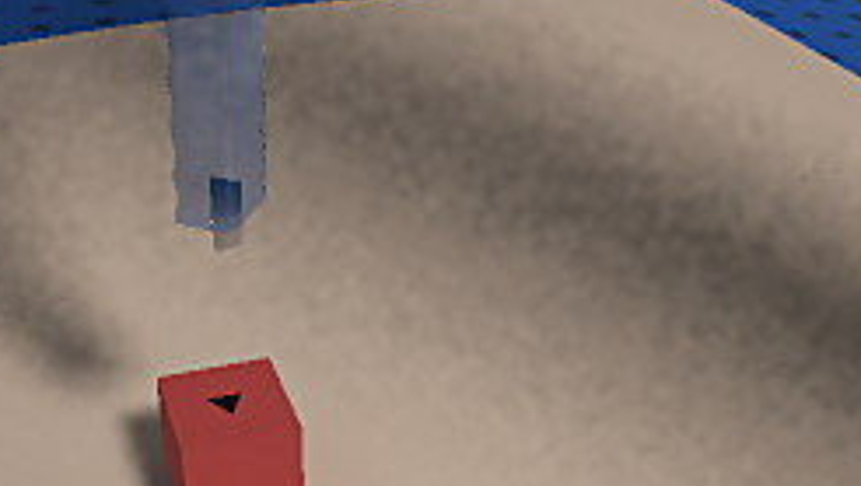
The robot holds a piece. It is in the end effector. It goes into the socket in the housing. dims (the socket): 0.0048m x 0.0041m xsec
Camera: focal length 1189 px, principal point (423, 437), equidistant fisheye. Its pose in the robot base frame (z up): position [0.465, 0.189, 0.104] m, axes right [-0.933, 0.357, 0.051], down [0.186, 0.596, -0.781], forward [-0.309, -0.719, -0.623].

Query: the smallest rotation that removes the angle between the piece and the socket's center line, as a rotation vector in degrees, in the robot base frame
[0, 0, 0]
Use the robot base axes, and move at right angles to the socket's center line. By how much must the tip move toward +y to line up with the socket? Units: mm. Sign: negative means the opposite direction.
-3
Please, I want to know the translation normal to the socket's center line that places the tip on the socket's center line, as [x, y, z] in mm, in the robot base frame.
[0.0, -3.1, 0.0]
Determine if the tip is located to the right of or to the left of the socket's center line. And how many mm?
right, 1 mm
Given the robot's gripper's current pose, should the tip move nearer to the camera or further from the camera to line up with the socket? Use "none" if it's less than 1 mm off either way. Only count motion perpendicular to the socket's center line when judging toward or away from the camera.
further
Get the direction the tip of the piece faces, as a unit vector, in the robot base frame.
[0.00, 0.00, -1.00]
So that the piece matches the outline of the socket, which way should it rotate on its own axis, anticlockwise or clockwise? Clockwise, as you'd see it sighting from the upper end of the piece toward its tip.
anticlockwise
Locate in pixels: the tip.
(223, 244)
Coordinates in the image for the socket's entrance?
(227, 402)
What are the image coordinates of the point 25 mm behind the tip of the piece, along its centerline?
(216, 35)
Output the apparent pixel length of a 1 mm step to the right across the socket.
7.9
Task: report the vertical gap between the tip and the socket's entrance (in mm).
24 mm
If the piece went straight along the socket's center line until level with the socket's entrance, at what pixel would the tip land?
(232, 416)
